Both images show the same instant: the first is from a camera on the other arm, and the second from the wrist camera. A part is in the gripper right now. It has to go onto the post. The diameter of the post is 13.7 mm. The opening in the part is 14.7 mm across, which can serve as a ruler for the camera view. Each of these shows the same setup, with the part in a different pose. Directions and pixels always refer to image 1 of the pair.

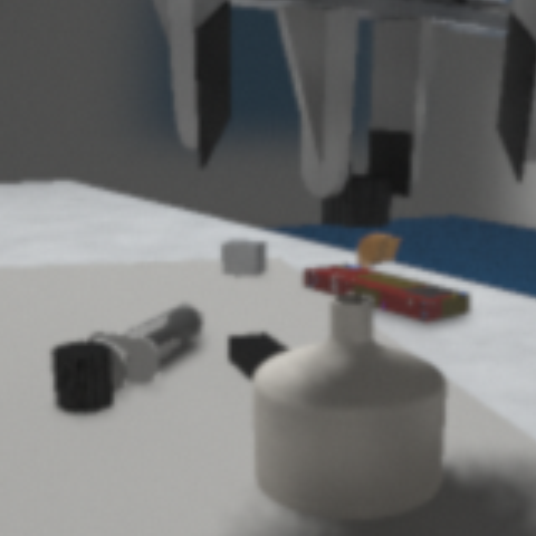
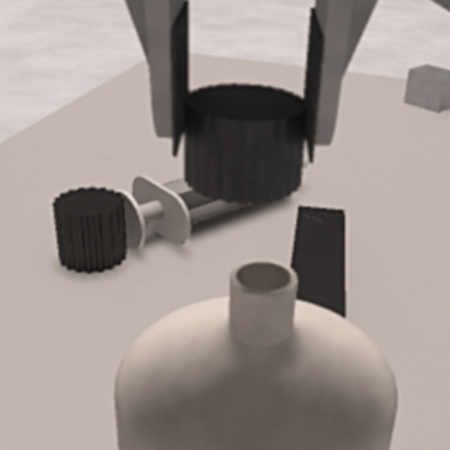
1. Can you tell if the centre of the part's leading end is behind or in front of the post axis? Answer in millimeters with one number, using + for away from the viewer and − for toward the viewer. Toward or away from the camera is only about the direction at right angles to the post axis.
-9
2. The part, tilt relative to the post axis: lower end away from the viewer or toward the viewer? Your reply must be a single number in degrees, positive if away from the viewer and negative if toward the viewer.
0
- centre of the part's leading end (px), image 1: (355, 222)
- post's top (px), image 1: (351, 298)
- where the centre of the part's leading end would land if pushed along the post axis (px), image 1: (353, 305)
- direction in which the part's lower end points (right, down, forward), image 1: [-0.04, 0.98, 0.18]
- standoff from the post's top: 25 mm

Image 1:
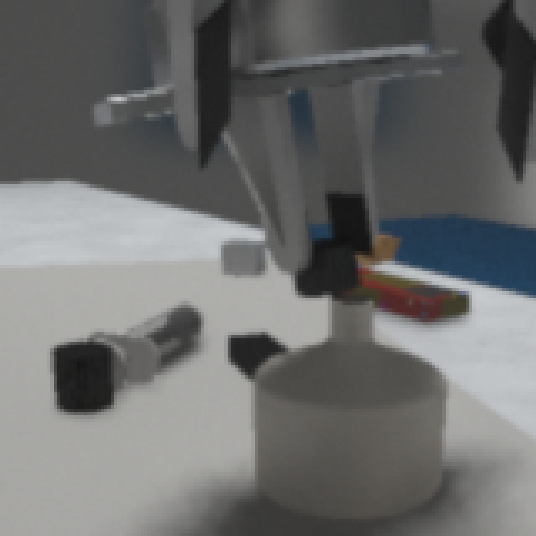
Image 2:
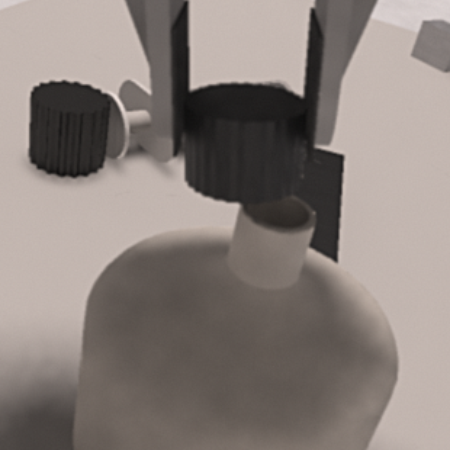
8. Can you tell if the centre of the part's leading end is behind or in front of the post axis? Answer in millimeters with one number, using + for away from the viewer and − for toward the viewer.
-2
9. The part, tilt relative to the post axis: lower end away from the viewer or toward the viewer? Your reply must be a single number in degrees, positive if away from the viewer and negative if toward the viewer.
2
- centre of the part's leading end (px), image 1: (328, 288)
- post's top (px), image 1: (351, 298)
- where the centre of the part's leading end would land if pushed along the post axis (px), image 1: (328, 299)
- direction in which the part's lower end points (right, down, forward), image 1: [0.14, 0.96, 0.23]
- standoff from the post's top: 4 mm

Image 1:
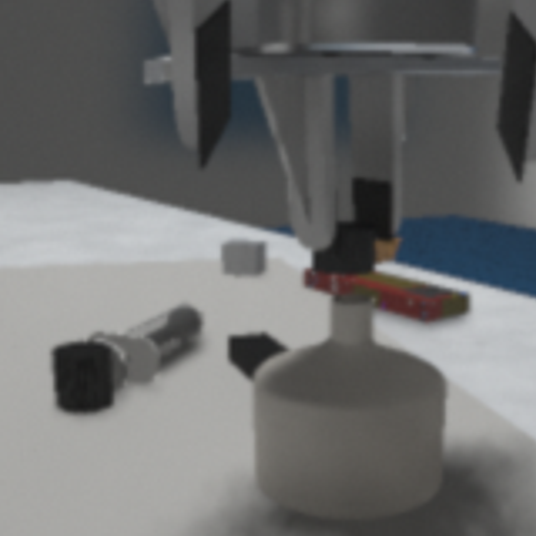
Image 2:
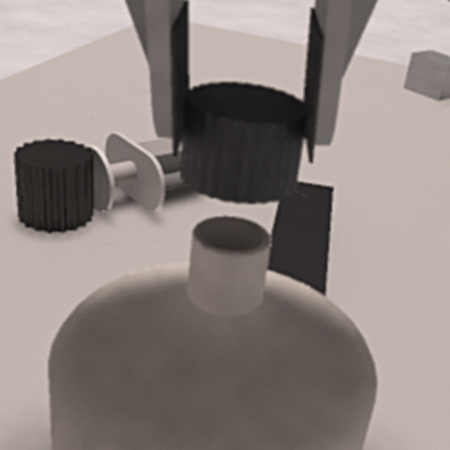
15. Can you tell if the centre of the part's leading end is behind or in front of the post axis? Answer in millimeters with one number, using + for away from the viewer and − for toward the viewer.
5
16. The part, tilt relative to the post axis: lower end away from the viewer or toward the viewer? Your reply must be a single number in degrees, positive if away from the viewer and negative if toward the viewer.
0
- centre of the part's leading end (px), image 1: (343, 269)
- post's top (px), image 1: (351, 298)
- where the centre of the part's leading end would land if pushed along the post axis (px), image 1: (342, 295)
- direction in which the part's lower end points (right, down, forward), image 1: [-0.04, 0.98, 0.18]
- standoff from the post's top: 8 mm

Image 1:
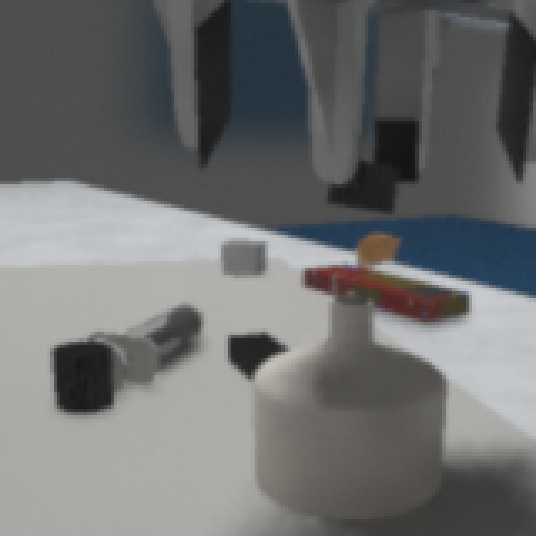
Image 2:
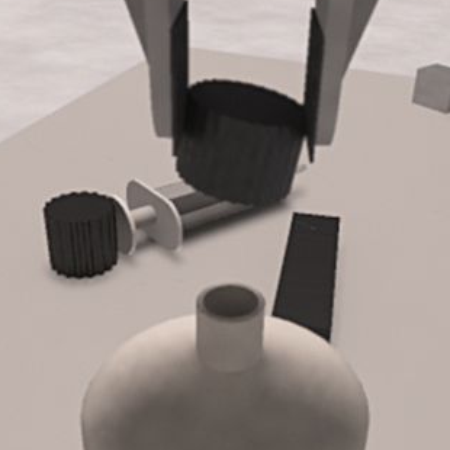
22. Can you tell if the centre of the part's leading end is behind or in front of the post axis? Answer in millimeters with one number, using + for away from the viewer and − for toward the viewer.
-2
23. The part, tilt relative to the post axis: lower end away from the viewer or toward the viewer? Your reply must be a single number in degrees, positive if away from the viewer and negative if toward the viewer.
-6
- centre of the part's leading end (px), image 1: (359, 208)
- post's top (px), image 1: (351, 298)
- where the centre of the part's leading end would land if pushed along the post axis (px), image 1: (357, 300)
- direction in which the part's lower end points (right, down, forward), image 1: [-0.17, 0.98, 0.07]
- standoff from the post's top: 28 mm

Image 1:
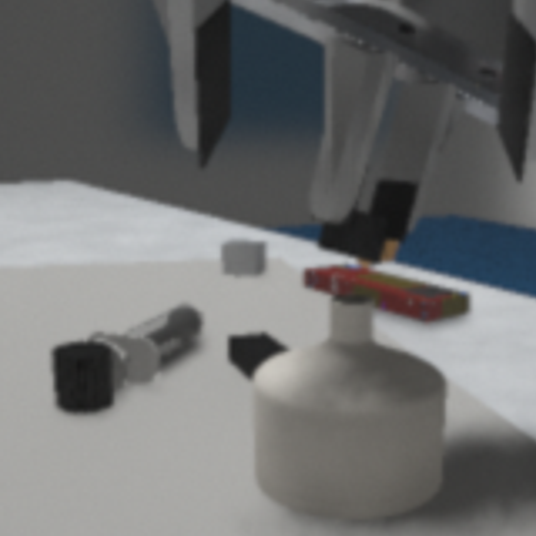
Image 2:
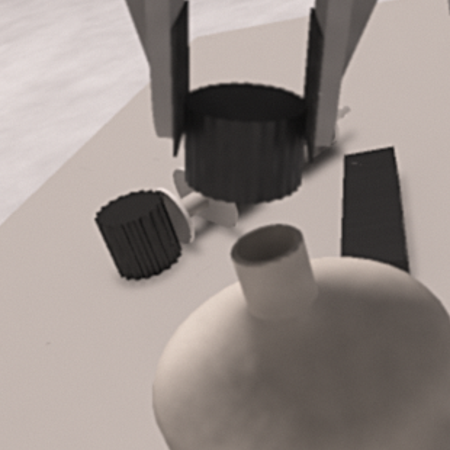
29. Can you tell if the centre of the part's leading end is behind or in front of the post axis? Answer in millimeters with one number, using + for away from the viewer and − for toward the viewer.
1
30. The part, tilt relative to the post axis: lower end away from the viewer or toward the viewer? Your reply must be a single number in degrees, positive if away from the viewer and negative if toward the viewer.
-11
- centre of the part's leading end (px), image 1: (348, 256)
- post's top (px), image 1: (351, 298)
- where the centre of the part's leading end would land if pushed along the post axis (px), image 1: (347, 297)
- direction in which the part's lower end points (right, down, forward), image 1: [-0.26, 0.97, -0.03]
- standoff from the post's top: 13 mm

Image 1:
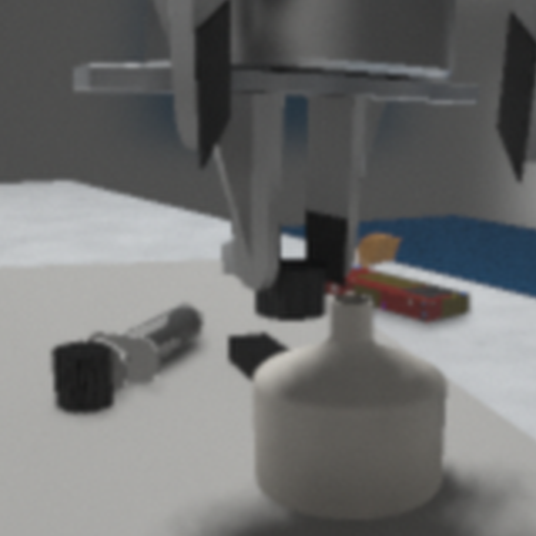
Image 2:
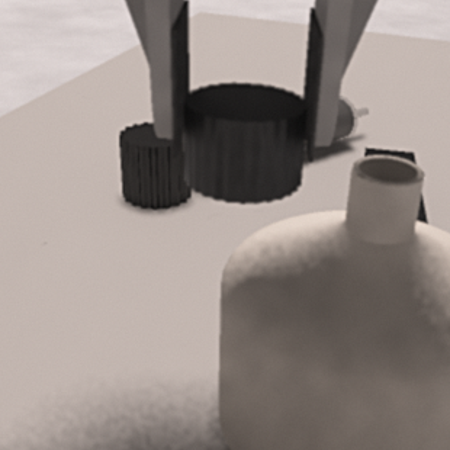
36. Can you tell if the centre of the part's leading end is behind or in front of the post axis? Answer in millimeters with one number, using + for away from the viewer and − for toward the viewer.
-22
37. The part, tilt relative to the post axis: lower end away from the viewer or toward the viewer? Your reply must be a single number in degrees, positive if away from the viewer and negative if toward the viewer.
0
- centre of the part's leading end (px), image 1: (290, 312)
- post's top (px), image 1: (351, 298)
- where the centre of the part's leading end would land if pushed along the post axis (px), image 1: (290, 315)
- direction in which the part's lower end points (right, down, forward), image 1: [-0.04, 0.98, 0.18]
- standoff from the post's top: 1 mm
